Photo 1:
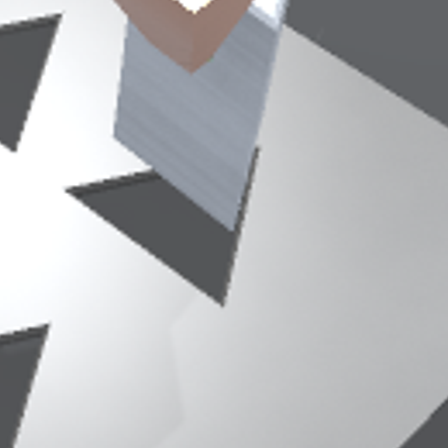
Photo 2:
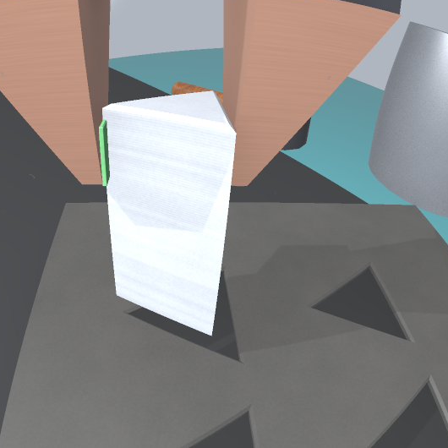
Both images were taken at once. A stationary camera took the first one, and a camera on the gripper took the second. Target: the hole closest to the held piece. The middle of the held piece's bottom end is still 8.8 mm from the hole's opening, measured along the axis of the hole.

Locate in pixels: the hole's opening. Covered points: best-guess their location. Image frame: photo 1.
(182,212)
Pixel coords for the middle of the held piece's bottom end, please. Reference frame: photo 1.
(202,162)
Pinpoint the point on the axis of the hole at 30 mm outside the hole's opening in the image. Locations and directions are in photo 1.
(191,120)
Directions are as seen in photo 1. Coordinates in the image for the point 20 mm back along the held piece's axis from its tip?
(213,103)
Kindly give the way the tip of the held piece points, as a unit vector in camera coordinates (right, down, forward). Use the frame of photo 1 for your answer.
[-0.04, 0.63, 0.77]
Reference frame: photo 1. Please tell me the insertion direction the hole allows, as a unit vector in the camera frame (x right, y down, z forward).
[0.00, 0.67, 0.75]
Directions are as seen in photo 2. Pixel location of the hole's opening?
(197,310)
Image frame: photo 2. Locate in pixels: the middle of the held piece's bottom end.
(176,298)
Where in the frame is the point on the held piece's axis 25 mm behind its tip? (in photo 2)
(179,238)
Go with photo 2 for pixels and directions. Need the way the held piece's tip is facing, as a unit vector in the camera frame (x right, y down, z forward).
[-0.02, 0.83, 0.55]
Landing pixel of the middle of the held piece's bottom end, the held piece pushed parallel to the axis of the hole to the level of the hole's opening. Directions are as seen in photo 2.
(176,314)
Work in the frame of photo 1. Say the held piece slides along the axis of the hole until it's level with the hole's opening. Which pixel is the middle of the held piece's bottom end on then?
(199,188)
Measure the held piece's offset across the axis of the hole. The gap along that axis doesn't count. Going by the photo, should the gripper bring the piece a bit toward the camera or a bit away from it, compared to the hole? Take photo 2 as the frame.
A bit away from the camera, 2.5 mm.
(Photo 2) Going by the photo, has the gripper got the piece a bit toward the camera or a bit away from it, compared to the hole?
A bit toward the camera, 2.5 mm.
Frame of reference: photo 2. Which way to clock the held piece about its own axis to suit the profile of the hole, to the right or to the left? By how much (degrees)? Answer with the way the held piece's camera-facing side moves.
1 deg right
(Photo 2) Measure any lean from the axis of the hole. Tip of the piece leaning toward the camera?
Yes
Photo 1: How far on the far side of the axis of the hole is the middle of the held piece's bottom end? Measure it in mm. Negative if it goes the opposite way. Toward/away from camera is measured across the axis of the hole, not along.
7.3
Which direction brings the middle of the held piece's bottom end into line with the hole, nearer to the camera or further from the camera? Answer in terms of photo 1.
nearer
